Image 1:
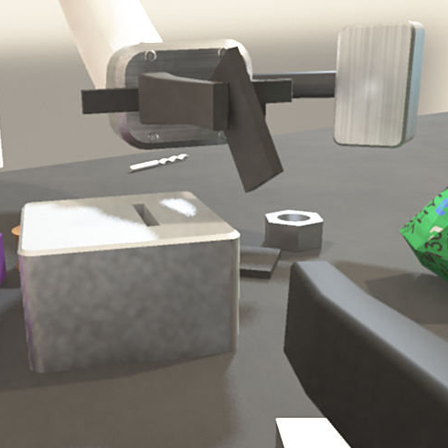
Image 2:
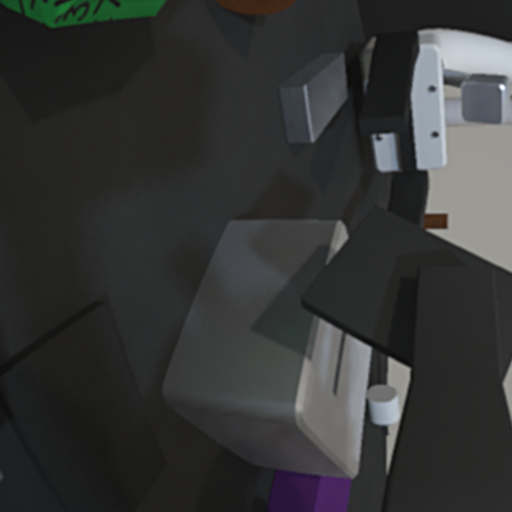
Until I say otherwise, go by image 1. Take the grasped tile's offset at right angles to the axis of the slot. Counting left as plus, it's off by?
-41.7 mm

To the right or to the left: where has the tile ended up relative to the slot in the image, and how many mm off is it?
To the right, 41.7 mm

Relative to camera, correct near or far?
Near

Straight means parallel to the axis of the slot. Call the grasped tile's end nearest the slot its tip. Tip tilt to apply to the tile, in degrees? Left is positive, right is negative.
+18.9°

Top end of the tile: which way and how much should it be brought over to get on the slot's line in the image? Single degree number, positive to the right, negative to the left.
18.9°

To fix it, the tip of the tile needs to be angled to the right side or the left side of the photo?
It needs to be angled to the left side.

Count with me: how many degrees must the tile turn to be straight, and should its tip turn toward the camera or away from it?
19.2 degrees, away from the camera.

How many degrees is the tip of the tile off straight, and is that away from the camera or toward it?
19.2°, toward the camera
